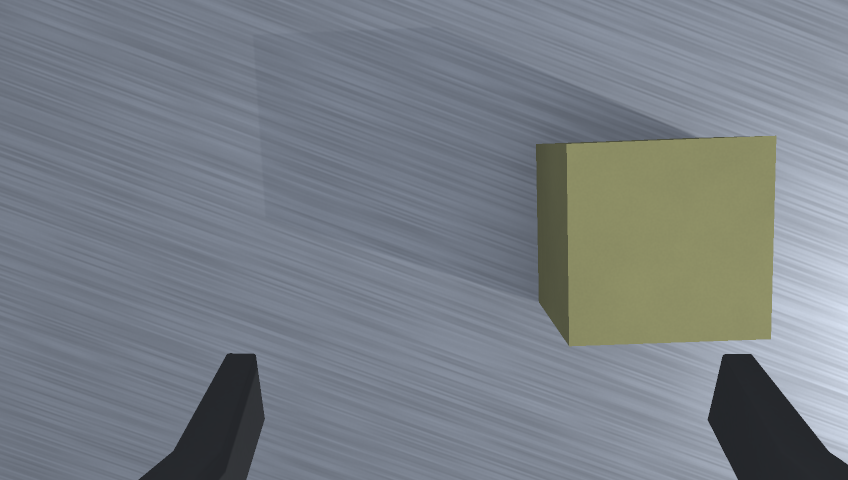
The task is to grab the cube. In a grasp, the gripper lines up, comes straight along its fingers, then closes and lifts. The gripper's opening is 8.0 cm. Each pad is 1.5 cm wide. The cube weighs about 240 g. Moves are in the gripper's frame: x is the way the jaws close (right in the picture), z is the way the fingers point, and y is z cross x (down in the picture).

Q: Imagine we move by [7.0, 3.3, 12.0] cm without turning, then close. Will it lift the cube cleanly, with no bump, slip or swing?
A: Yes.
